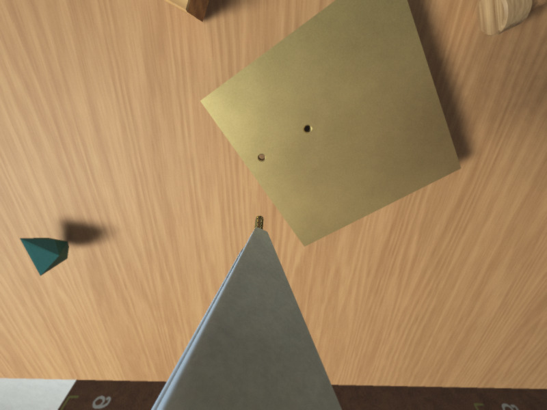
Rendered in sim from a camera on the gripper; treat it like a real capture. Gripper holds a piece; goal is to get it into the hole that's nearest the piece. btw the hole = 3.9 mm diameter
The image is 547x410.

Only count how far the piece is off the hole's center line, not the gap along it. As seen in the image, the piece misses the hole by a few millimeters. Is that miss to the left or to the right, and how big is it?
To the right, 2 mm
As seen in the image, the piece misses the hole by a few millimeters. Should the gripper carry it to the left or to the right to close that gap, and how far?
To the left, 2 mm
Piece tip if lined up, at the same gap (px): [254, 215]
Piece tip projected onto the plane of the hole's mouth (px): [264, 159]
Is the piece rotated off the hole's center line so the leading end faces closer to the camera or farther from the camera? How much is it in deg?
0°
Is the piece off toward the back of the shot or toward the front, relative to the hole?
Toward the back
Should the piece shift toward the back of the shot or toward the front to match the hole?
Toward the front
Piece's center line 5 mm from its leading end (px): [258, 225]
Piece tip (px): [259, 218]
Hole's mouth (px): [261, 157]
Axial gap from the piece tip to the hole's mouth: 7.1 cm
